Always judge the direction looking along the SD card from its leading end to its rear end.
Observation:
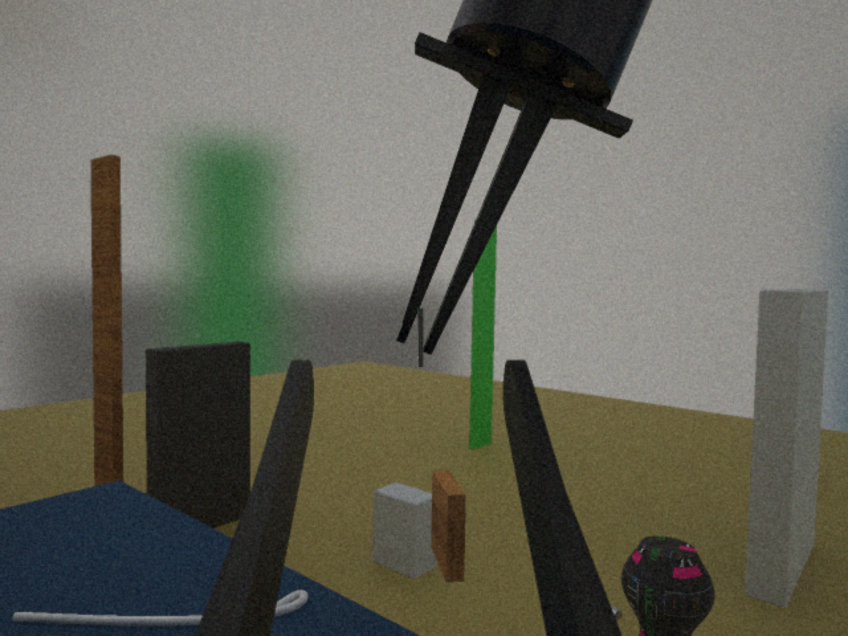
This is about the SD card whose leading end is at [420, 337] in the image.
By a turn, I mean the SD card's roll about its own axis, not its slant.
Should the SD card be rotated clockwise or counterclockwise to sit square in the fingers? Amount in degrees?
23 degrees clockwise
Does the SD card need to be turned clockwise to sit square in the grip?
Yes
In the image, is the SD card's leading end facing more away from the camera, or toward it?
Toward
